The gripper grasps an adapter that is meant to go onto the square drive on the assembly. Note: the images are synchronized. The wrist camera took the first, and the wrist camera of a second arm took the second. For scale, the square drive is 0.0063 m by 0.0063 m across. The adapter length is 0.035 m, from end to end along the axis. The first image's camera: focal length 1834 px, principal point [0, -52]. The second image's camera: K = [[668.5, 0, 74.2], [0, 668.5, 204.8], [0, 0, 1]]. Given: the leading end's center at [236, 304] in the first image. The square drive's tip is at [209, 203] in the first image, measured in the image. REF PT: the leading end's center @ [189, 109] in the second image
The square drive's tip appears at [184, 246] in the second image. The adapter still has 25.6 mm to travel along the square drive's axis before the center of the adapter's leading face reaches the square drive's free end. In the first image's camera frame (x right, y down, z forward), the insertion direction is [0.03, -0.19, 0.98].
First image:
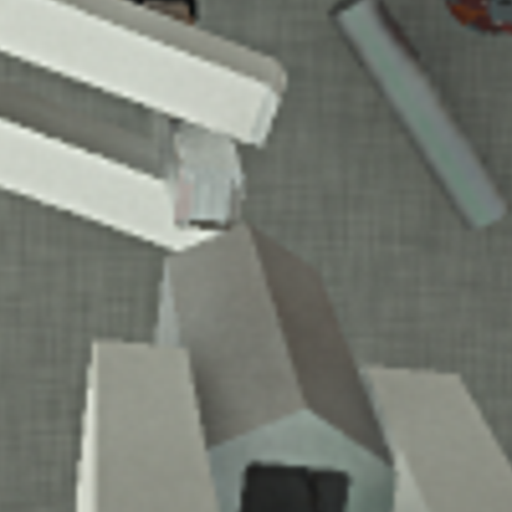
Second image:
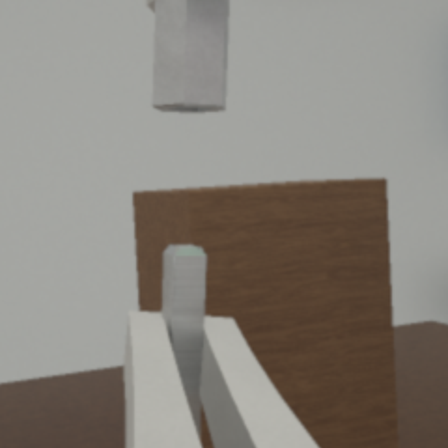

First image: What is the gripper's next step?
It's lined up and straight, so push it straight on.
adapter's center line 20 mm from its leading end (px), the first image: [264, 409]
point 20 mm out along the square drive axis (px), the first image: [229, 279]
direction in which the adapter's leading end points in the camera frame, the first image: [0.03, -0.19, 0.98]
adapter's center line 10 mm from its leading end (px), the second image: [191, 55]
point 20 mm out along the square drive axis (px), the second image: [188, 139]
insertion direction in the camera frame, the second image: [-0.03, 1.00, 0.04]
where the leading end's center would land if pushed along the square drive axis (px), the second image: [184, 246]
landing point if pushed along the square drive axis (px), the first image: [209, 203]
